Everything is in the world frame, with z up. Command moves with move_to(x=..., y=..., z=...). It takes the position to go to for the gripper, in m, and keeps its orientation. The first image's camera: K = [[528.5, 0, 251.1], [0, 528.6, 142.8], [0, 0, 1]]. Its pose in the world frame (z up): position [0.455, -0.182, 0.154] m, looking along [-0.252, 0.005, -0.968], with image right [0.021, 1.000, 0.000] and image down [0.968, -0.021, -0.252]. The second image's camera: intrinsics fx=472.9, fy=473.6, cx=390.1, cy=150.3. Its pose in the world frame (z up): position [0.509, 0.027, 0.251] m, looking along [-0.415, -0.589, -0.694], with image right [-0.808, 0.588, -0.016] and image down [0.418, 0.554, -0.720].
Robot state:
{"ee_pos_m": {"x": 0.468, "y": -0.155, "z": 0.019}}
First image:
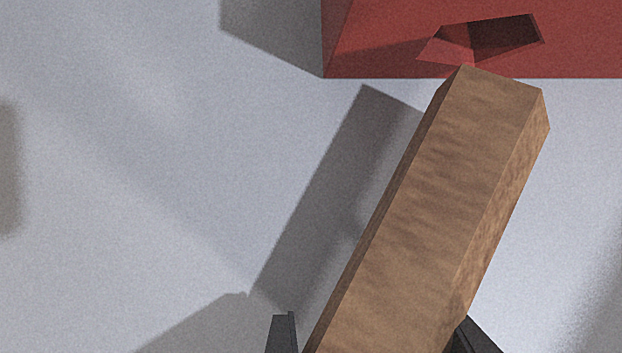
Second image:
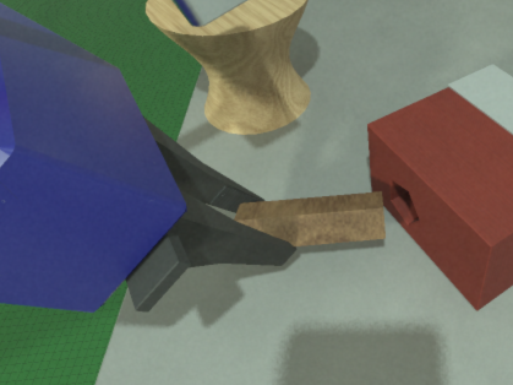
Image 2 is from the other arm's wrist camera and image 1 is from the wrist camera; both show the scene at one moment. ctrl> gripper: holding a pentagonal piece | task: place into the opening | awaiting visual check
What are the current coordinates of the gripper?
{"x": 0.468, "y": -0.155, "z": 0.019}
